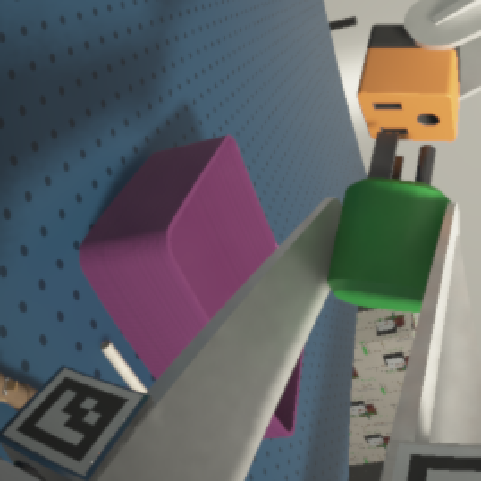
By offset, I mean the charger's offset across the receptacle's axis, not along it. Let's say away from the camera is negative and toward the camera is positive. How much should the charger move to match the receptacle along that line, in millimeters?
+6 mm

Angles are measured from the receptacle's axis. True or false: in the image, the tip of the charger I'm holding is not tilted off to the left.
True

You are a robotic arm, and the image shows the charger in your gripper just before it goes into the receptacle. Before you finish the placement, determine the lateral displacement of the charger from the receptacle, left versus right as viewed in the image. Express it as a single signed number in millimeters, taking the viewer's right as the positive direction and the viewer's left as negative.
+1 mm

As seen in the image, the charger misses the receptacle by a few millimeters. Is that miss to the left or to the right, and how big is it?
To the right, 1 mm

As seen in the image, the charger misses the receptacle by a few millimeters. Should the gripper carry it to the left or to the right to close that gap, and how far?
To the left, 1 mm
